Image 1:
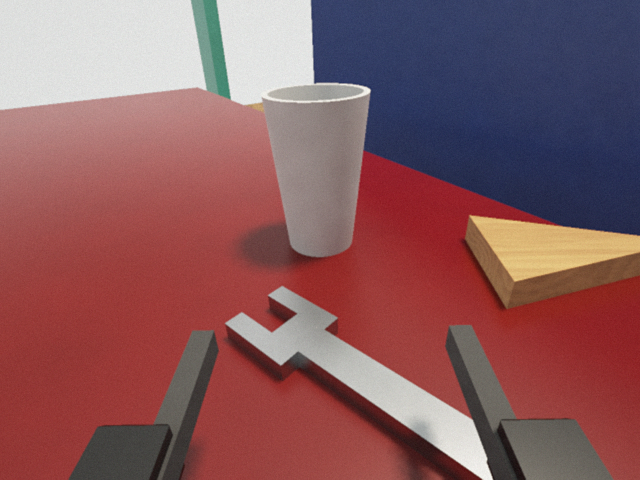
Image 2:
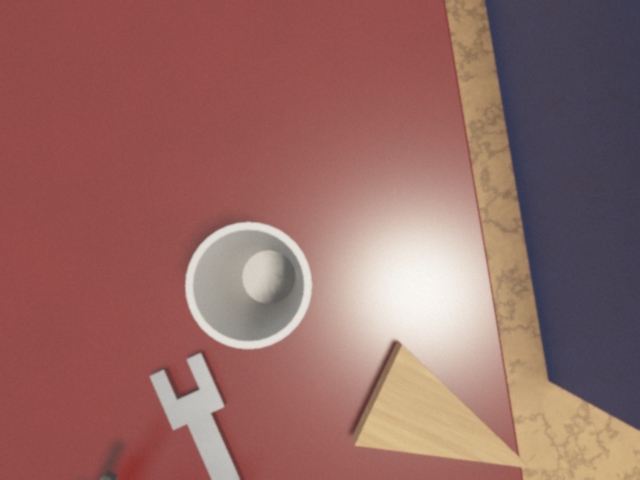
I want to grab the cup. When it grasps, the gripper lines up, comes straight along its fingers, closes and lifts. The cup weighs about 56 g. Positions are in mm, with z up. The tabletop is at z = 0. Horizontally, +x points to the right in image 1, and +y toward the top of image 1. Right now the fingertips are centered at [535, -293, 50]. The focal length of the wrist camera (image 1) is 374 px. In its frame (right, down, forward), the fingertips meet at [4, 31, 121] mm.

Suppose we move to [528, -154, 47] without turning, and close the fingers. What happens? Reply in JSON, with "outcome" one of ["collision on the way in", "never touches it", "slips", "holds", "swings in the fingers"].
{"outcome": "holds"}

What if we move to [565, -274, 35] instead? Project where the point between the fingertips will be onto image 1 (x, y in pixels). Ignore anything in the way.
[408, 325]

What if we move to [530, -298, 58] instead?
[315, 327]
